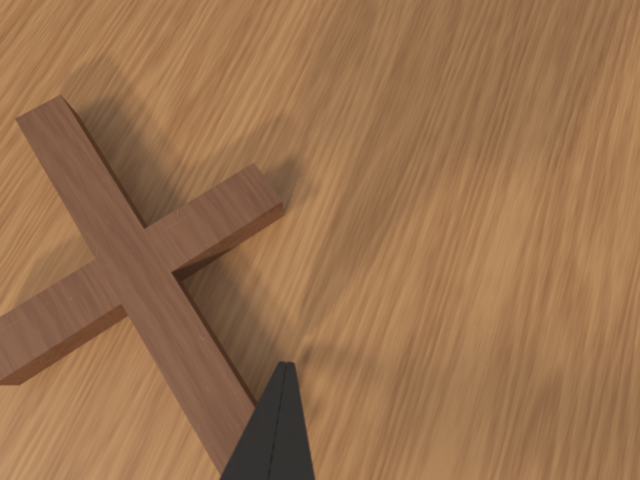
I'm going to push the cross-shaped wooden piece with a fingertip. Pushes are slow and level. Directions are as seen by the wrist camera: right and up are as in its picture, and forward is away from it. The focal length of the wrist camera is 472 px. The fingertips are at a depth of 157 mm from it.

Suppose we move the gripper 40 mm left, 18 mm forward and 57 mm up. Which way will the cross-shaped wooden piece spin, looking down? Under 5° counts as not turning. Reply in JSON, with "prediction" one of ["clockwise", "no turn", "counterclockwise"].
{"prediction": "counterclockwise"}

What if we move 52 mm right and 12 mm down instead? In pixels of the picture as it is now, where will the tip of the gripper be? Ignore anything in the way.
(444, 402)

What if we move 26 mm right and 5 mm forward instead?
(362, 362)

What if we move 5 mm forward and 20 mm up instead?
(287, 305)
